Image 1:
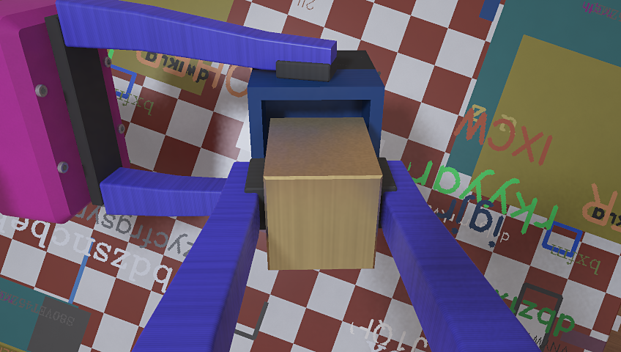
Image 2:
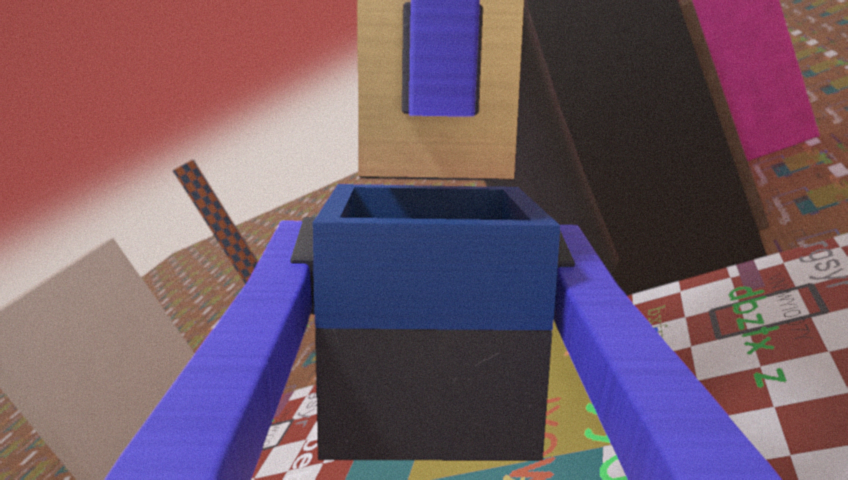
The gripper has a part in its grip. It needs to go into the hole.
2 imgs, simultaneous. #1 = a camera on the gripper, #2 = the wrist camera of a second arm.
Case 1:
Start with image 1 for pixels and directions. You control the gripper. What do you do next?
It's lined up and straight, so push it straight in.
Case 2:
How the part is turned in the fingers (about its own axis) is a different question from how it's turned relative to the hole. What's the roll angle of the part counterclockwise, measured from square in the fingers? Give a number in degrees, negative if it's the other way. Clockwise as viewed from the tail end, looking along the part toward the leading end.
0
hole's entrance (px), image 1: (315, 149)
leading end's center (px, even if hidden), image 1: (316, 158)
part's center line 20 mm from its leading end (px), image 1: (318, 185)
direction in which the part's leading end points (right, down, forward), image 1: [-0.03, -0.48, 0.88]
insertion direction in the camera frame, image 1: [-0.03, -0.48, 0.88]
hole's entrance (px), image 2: (432, 201)
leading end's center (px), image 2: (432, 170)
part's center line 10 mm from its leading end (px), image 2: (433, 126)
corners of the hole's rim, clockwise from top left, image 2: (354, 187), (503, 189), (531, 220), (339, 217)
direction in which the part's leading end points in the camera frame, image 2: [-0.02, 0.97, 0.24]
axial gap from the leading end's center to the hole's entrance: 7.4 mm
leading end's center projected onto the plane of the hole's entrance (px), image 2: (432, 201)
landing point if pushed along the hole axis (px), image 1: (315, 149)
